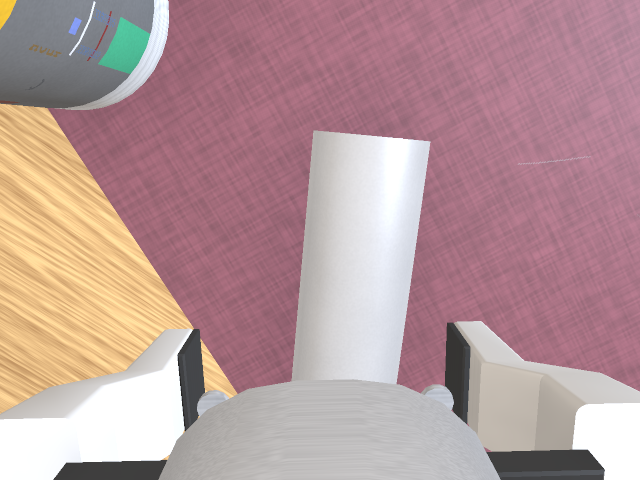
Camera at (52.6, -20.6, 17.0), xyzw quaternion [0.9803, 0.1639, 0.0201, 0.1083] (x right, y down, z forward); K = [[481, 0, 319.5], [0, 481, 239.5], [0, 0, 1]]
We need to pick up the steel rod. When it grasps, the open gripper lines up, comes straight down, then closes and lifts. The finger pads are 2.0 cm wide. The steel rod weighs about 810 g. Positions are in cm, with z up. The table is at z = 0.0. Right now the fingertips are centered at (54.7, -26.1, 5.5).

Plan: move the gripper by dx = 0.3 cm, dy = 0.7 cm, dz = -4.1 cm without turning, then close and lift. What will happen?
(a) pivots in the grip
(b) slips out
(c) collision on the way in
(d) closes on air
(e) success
e

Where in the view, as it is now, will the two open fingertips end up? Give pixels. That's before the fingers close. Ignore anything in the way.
(245, 293) and (429, 288)
